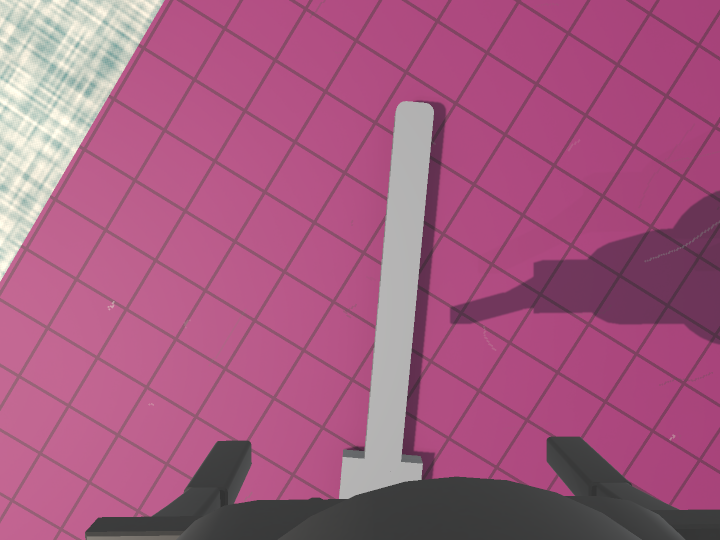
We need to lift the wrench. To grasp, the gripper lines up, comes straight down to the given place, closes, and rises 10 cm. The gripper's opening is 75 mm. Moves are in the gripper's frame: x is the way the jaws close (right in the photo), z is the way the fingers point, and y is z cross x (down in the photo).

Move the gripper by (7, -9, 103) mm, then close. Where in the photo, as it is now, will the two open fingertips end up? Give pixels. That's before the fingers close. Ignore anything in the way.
(309, 344) and (488, 342)

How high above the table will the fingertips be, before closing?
5 mm

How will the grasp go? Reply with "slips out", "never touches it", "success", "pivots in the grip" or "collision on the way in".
success

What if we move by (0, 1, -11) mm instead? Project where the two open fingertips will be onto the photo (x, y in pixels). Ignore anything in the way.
(244, 473) and (559, 469)

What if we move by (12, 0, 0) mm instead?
(297, 452) and (591, 449)
